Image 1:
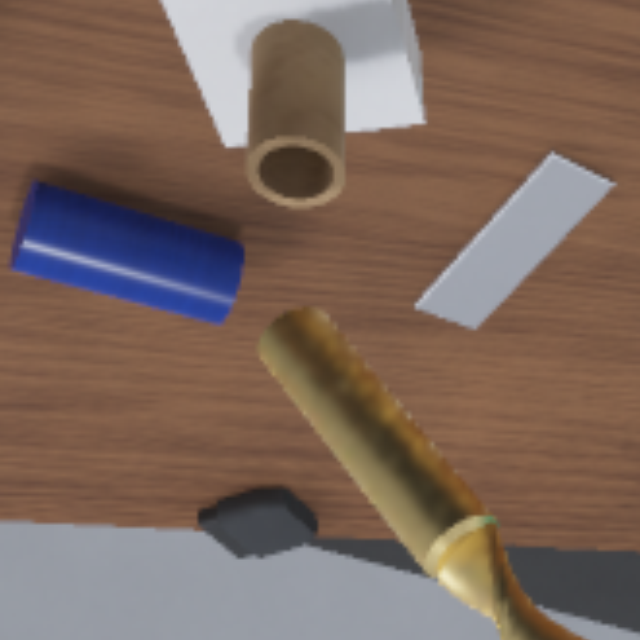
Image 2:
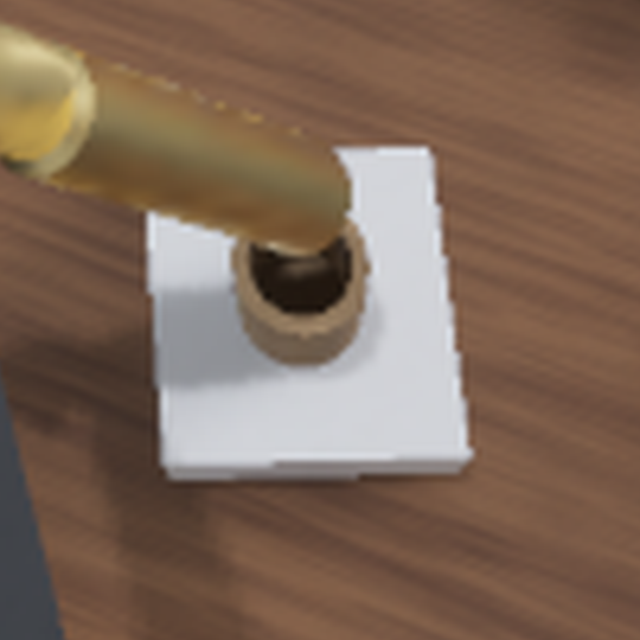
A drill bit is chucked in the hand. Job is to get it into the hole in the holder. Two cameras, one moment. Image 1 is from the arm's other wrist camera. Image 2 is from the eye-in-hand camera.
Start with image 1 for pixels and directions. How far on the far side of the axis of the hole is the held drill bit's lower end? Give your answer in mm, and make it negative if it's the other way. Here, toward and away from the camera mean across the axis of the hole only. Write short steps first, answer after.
Leading end at (291, 333), hole at (296, 173)
Gap along the axis ≈ 37.5 mm
Pushed straight in, it lands at (294, 177)
Its miss has a component of 4.2 px away from the camera
Scale that way ≈ 4.02 px/mm
Offset = 4.2 / 4.02 = 1.0 mm
=> 1.0
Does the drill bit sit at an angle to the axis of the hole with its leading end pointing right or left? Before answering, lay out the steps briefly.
Leading end at (291, 333)
50 mm back along its center line: (450, 533)
If it were straight, that would be at (286, 593)
The difference has a component of 162.7 px right
At about 6.94 px/mm, that's 162.7 / 6.94 = 23.4 mm
Its tail end leans asin(23.4 / 50) = 28° that way, so its leading end points left
=> Left
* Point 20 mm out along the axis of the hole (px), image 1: (295, 253)
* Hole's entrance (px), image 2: (300, 262)
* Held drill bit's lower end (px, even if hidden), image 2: (306, 196)
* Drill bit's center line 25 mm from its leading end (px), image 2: (190, 158)
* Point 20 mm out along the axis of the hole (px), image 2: (300, 233)
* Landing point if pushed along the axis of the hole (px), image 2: (304, 254)
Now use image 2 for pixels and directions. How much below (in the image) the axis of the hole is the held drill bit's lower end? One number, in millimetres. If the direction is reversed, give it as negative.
-0.9
